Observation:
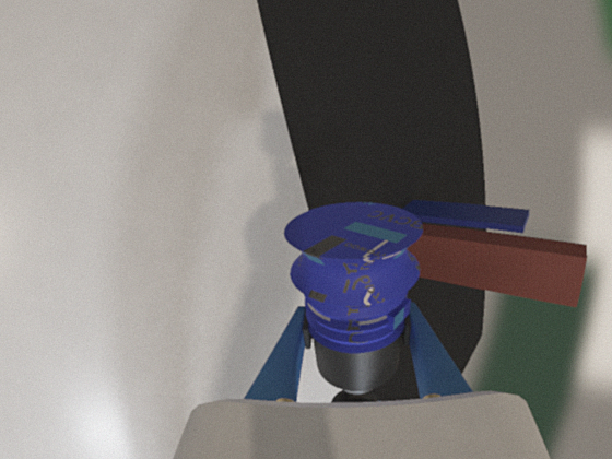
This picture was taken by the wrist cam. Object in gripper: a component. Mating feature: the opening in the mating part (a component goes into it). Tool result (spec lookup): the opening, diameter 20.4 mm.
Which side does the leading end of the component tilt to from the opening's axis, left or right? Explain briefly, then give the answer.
Leading end at (357, 377)
50 mm back along its center line: (355, 290)
If it were straight, that would be at (365, 290)
The difference has a component of 9.5 px left
At about 2.76 px/mm, that's 9.5 / 2.76 = 3.4 mm
Its tail end leans asin(3.4 / 50) = 4° that way, so its leading end points right
So: right
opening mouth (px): (355, 405)
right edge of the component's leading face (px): (378, 378)
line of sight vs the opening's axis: 34°
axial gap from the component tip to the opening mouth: 23.8 mm
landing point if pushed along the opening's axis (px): (355, 406)
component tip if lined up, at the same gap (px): (357, 377)
